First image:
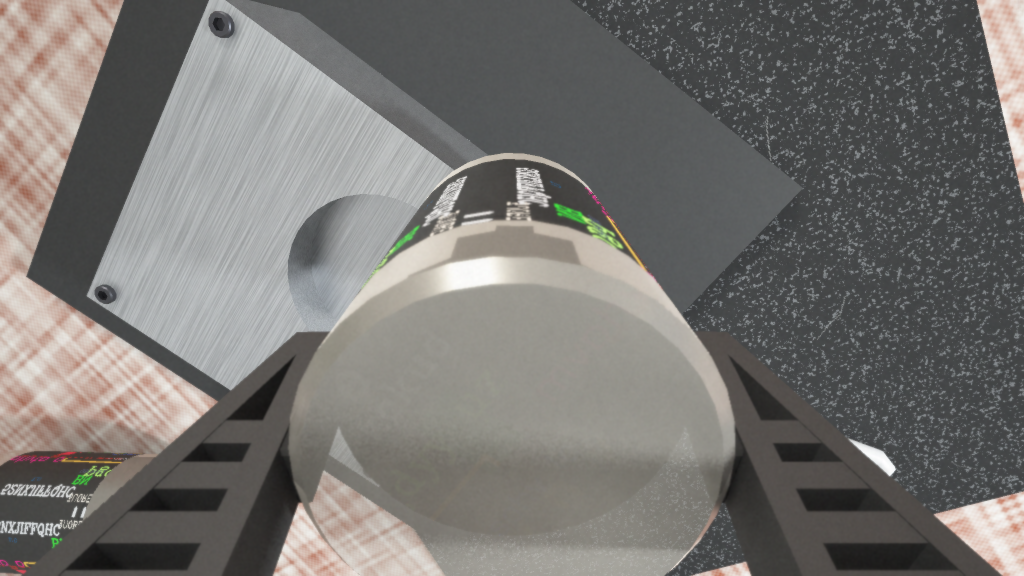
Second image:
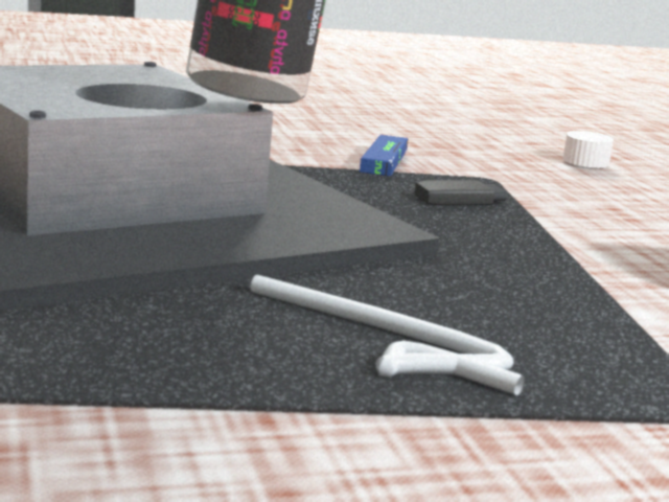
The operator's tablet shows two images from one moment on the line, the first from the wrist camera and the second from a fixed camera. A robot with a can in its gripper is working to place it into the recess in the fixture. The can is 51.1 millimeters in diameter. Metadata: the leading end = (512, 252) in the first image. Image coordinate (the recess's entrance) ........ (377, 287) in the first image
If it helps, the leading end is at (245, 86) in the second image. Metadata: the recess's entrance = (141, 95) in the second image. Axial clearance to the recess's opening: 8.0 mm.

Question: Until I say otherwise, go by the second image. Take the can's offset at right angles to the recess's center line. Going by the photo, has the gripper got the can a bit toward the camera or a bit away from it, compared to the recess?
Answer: A bit toward the camera, 5.0 mm.
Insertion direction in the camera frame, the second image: [-0.09, 0.95, 0.30]
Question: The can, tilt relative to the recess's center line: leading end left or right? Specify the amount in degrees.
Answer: 6° left
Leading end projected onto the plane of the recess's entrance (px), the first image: (515, 244)
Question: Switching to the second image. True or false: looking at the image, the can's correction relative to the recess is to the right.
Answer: False
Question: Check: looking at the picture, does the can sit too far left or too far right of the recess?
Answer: Too far right
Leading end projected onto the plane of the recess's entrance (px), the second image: (244, 105)
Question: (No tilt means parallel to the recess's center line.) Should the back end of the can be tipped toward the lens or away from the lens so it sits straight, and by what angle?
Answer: Away from the lens, 4°
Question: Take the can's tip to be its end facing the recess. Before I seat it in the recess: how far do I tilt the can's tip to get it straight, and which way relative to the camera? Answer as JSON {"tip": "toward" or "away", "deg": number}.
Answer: {"tip": "toward", "deg": 4}
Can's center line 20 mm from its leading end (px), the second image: (254, 39)
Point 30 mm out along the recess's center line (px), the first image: (331, 331)
